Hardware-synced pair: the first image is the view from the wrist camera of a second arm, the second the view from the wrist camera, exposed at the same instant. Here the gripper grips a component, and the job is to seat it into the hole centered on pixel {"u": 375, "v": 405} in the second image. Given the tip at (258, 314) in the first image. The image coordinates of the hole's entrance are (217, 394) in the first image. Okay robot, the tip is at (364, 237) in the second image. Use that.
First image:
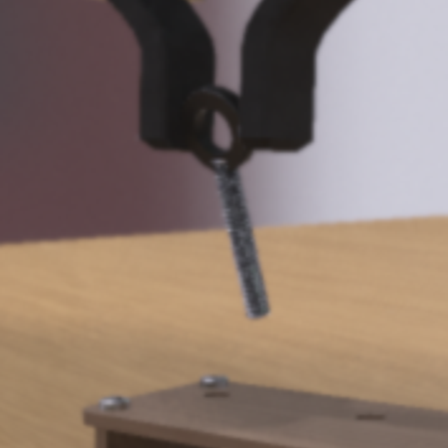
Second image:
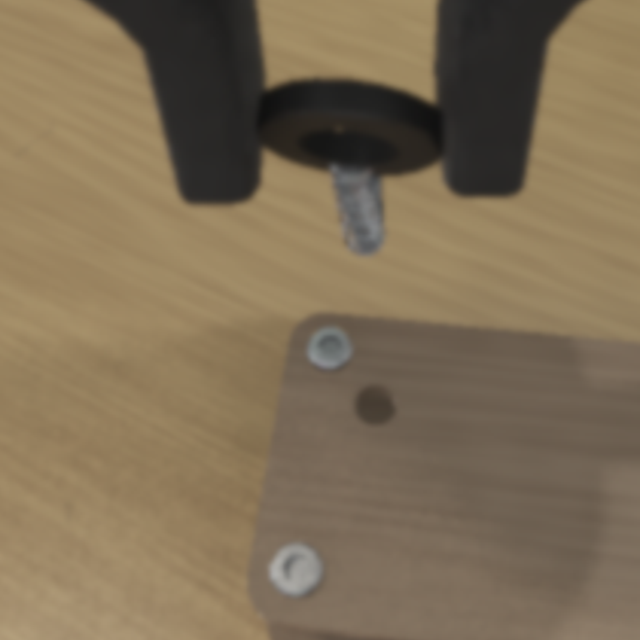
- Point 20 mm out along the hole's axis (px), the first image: (214, 287)
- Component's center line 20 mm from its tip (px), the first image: (237, 218)
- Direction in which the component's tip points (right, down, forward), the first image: [0.23, 0.87, 0.43]
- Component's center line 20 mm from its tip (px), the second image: (358, 190)
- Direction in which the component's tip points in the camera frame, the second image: [0.03, 0.29, 0.96]
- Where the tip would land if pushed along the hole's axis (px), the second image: (366, 290)
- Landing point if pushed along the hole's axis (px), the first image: (259, 380)
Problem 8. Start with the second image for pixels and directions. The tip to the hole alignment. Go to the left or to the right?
Right
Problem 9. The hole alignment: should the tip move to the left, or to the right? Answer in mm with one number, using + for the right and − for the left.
1
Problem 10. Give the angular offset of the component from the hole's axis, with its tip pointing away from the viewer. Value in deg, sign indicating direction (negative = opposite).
19
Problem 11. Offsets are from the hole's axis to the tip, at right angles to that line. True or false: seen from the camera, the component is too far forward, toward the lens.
False
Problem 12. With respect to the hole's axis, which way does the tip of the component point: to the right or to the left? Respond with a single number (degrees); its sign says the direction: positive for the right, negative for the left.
1
